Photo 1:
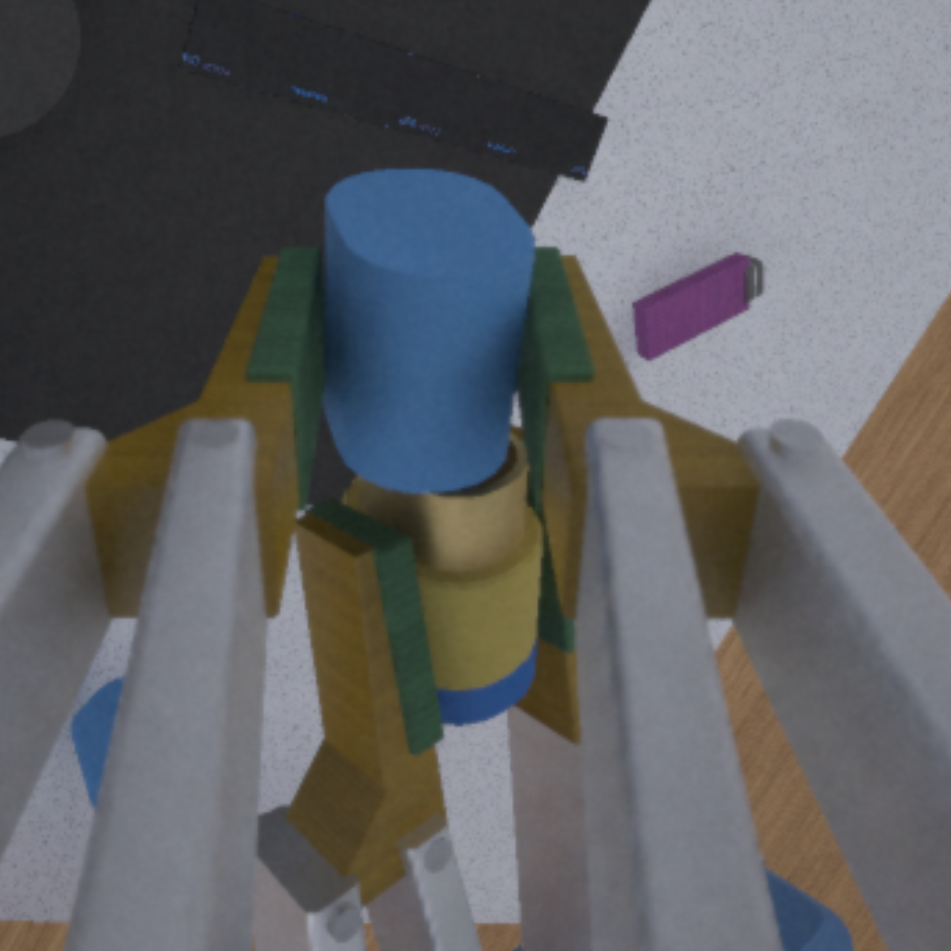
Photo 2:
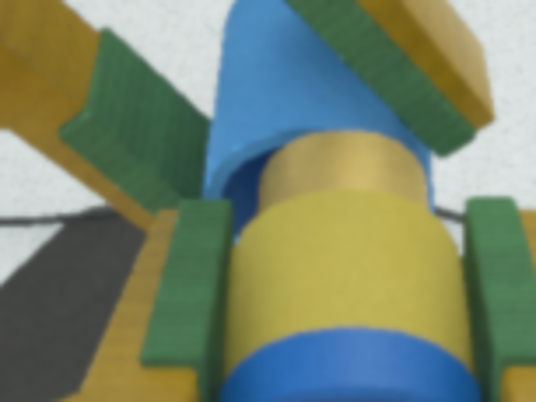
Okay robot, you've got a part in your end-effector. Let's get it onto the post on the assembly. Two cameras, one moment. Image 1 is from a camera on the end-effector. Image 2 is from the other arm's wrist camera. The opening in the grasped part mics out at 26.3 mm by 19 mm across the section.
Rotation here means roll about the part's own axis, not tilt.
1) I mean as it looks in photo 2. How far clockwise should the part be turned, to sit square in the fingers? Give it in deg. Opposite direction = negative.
-16
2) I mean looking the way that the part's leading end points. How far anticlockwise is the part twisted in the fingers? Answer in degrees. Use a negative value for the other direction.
16
